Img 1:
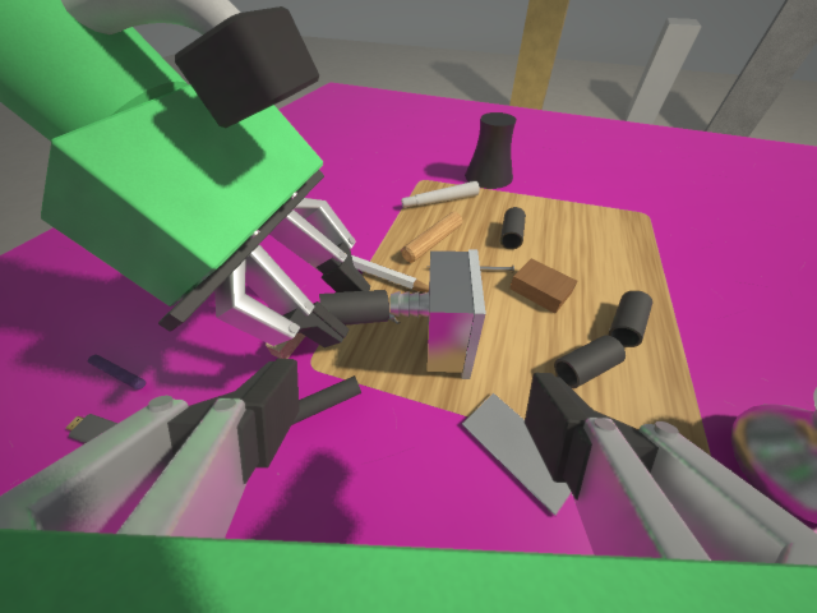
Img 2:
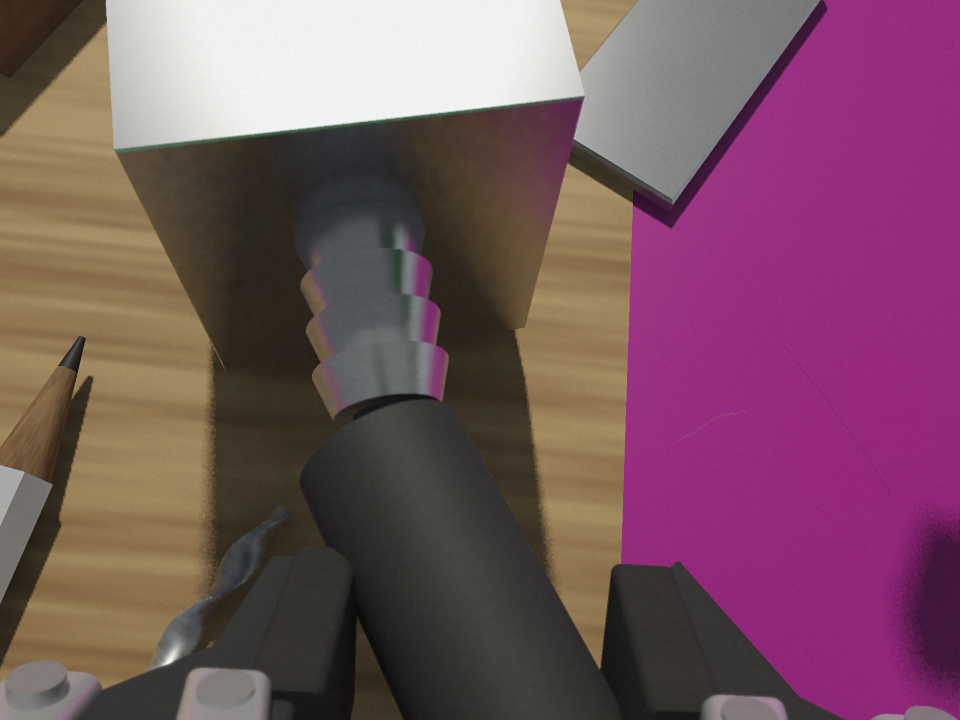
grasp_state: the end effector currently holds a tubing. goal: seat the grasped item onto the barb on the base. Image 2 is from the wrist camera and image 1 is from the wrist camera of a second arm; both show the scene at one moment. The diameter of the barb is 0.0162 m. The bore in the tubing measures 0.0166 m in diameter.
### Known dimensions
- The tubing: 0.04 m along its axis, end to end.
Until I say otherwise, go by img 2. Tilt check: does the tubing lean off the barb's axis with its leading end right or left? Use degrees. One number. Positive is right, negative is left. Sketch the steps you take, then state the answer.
Leading end at [379, 451]
30 mm back along its center line: [497, 685]
If it were straight, that would be at [419, 718]
The difference has a component of 80.6 px right
At about 9.56 px/mm, that's 80.6 / 9.56 = 8.4 mm
Its back end leans asin(8.4 / 30) = 16° that way, so its leading end points left
Answer: -16
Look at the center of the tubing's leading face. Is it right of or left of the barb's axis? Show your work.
Leading end at [379, 451], barb at [387, 413]
Gap along the axis ≈ 3.3 mm
Pushed straight on, it lands at [375, 424]
Its miss has a component of 13.9 px left
Scale that way ≈ 8.59 px/mm
Offset = 13.9 / 8.59 = 1.6 mm
Answer: Left
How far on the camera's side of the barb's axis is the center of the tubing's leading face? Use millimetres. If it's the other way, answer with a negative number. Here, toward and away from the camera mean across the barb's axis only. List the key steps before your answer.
Img 2: leading end at [379, 451], barb at [387, 413]
Img 1: leading end at [386, 305], barb at [390, 303]
Let g be the gap along the axis, d the offset away from img 2's camera, and s the offset to the right in img 2
s ≈ -1.6 mm
In img 2 it looks 4.2 mm out along the axis: 0.95 g + 0.32 d = 4.2
In img 1 it looks 1.1 mm across the axis (down is positive): 0.66 d + 0.75 s = 1.1
Solving: g = 3.2 mm, d = 3.5 mm
Answer: -3.5
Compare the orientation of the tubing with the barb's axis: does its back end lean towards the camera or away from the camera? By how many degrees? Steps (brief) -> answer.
If it were straight, the tubing would be seen about 73° from end-on
It's seen about 64° from end-on
Its back end leans 73 - 64 = 9° towards the camera, so its leading end points away from the camera
Answer: 9° towards
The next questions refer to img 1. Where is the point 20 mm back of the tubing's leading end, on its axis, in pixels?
[354, 308]
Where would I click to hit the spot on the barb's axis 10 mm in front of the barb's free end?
[374, 303]
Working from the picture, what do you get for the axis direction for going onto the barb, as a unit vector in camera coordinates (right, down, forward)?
[1.00, 0.03, -0.04]
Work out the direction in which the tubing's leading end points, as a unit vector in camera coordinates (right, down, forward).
[0.96, -0.07, 0.28]
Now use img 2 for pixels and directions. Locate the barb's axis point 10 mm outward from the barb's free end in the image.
[400, 497]
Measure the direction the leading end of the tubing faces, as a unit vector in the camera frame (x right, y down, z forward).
[-0.45, -0.76, 0.46]
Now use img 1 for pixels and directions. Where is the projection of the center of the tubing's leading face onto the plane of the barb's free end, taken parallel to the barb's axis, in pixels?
[391, 305]
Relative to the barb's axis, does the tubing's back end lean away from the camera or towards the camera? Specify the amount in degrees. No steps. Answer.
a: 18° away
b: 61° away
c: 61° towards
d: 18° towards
d
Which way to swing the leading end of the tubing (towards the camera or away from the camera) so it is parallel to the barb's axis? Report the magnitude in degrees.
18° towards
